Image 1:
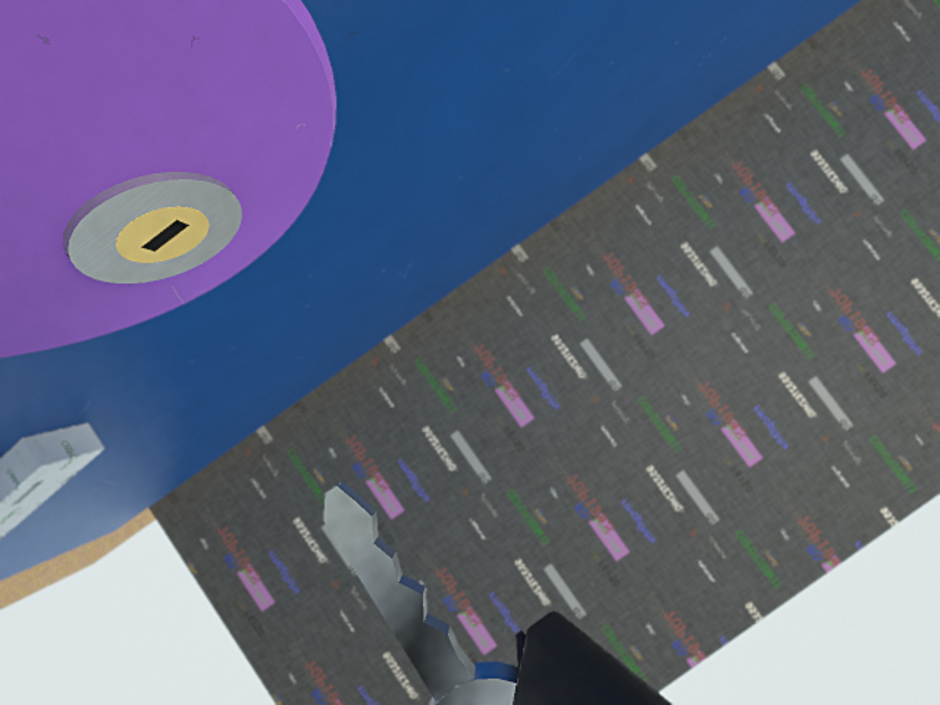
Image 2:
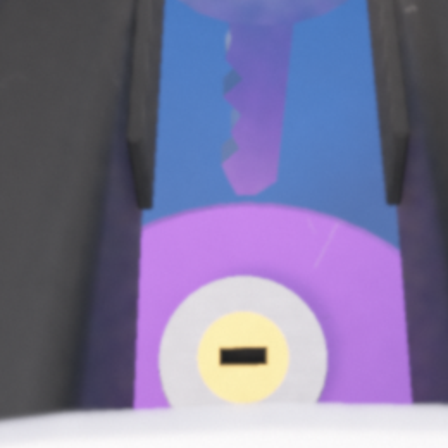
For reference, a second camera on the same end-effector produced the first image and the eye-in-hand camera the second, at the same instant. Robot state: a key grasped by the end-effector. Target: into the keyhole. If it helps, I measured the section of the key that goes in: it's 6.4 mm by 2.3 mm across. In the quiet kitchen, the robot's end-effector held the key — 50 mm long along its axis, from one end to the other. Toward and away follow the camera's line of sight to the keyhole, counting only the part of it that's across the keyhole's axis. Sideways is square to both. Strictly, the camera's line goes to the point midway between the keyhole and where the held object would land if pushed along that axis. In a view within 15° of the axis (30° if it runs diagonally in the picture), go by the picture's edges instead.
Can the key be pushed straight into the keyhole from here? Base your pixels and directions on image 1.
Yes. It's lined up and straight, so guide it straight in.

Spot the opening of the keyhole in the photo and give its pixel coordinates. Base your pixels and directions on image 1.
x=165, y=235

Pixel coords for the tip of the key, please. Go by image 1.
x=334, y=487

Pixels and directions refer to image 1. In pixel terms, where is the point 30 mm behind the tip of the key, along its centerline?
x=450, y=673

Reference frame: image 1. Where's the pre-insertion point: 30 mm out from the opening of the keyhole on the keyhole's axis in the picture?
x=279, y=404

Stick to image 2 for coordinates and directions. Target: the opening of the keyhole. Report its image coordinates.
x=243, y=356

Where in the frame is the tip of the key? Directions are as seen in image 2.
x=245, y=185

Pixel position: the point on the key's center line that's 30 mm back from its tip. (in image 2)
x=258, y=17

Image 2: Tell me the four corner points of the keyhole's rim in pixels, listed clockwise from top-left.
x=218, y=347, x=267, y=346, x=268, y=365, x=218, y=366

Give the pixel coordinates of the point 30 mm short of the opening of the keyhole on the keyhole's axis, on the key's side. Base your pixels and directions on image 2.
x=244, y=247

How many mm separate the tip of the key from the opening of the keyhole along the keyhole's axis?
44.1 mm

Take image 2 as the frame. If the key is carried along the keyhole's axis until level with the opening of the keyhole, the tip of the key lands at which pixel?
x=243, y=357

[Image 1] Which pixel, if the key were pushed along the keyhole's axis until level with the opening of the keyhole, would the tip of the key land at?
x=164, y=236
